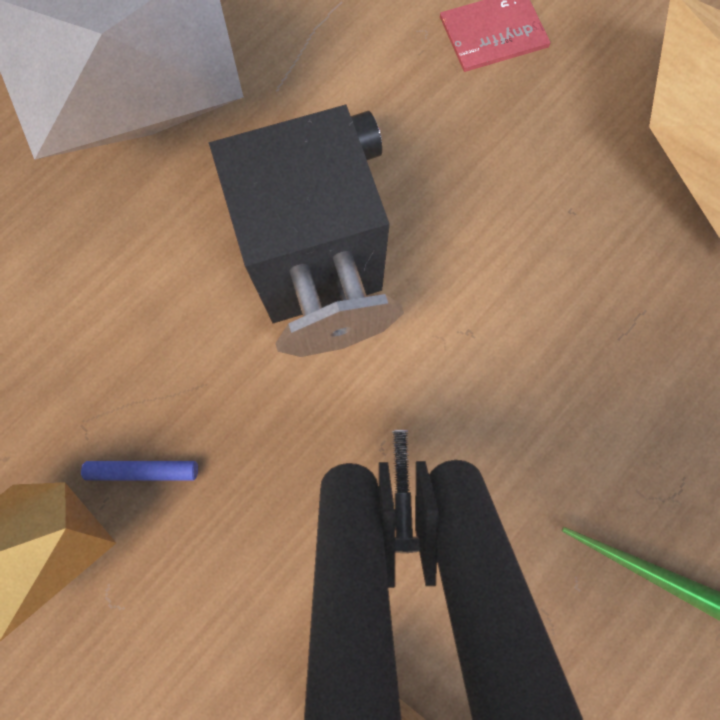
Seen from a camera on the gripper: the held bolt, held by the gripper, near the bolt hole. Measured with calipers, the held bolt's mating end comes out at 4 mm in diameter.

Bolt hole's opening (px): [340, 332]
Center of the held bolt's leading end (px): [400, 430]
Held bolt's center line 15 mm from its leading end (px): [402, 496]
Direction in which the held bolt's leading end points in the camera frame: [-0.03, -0.98, 0.18]
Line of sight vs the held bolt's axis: 86°
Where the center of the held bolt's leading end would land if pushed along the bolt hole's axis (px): [361, 316]

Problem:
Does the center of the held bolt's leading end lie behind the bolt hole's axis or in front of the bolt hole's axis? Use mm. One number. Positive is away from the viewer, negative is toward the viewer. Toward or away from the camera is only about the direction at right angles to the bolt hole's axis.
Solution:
-8

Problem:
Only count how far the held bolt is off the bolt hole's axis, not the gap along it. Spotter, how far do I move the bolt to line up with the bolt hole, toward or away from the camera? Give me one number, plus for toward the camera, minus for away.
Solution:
-8 mm

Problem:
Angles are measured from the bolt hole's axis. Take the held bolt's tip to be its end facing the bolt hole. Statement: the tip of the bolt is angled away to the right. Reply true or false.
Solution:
true

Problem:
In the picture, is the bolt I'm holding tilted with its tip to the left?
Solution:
No
